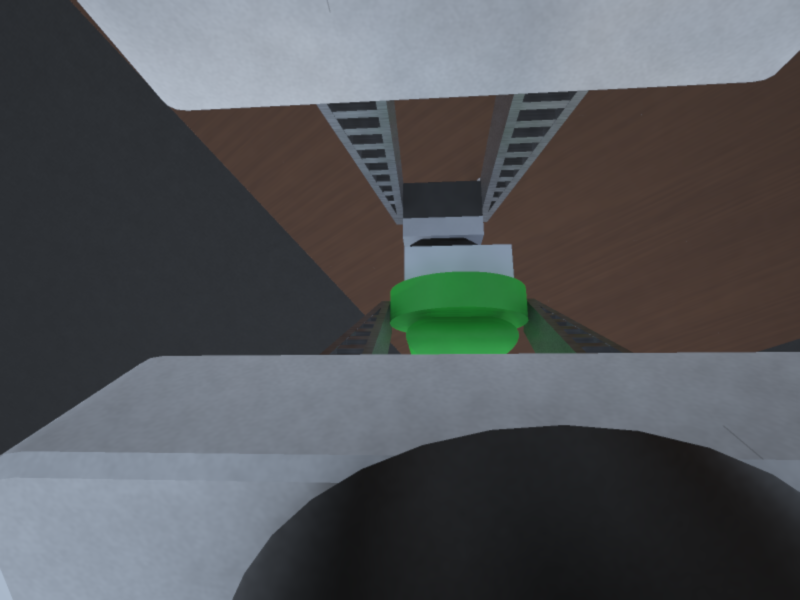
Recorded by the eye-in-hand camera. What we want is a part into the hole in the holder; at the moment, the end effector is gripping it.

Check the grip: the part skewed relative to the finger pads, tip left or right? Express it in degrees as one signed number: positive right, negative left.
0.0
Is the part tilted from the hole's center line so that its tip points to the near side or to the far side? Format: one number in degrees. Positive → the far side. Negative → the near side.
0.0
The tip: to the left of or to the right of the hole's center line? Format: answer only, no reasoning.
Right
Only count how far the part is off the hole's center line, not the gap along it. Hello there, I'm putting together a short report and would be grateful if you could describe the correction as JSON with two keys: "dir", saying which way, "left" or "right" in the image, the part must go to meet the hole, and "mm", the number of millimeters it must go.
{"dir": "left", "mm": 4.9}
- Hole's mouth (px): (442, 242)
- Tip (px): (454, 243)
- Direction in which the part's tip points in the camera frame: [0.00, -0.96, 0.28]
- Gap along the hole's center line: 0.0002 m
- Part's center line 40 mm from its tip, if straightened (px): (458, 340)
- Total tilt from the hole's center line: 0.0°
